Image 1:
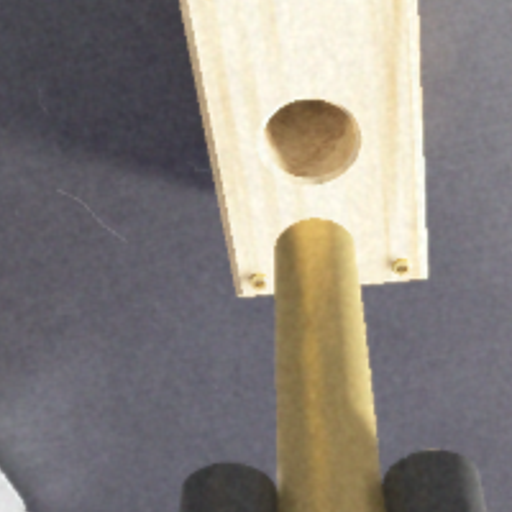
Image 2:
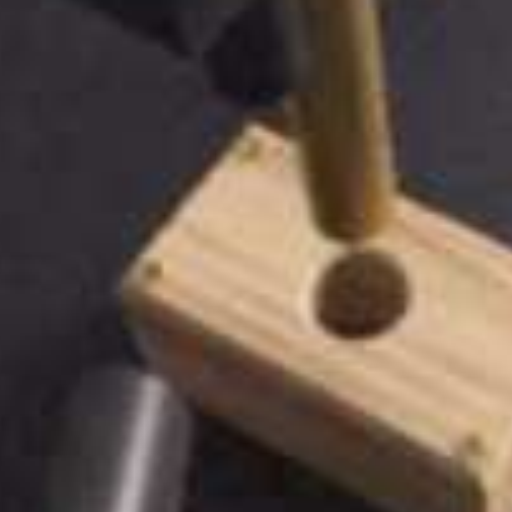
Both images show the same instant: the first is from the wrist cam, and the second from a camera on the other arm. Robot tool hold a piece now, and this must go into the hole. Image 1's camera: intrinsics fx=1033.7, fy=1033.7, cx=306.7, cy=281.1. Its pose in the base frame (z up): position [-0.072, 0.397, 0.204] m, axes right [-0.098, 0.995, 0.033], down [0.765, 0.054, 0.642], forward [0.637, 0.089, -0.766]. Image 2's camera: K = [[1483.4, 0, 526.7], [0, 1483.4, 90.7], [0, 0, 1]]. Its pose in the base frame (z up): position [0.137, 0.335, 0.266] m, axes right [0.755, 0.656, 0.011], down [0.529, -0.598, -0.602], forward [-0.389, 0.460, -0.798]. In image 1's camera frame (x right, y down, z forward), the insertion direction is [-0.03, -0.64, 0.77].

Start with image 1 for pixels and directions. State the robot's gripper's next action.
Move the piece 0.2 cm to the near side. Then guide it straight in.
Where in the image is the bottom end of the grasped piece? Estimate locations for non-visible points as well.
[314, 247]
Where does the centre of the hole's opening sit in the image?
[309, 142]
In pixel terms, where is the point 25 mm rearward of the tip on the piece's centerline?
[320, 349]
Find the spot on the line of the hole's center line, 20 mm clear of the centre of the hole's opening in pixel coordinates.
[313, 204]
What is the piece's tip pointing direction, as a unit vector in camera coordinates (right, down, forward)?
[-0.03, -0.64, 0.77]
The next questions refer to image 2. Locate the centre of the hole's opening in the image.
[356, 293]
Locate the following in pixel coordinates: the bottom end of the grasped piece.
[352, 211]
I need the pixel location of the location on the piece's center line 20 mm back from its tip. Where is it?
[340, 138]
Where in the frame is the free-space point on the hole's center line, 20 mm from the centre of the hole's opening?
[346, 233]
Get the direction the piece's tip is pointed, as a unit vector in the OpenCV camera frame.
[-0.01, 0.60, 0.80]
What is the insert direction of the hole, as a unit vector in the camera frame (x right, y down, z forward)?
[-0.01, 0.60, 0.80]
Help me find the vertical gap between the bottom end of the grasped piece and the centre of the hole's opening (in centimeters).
2.9
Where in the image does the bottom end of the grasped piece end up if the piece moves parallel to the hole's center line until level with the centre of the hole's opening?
[366, 301]
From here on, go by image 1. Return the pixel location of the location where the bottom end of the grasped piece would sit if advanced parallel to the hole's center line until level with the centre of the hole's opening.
[308, 152]
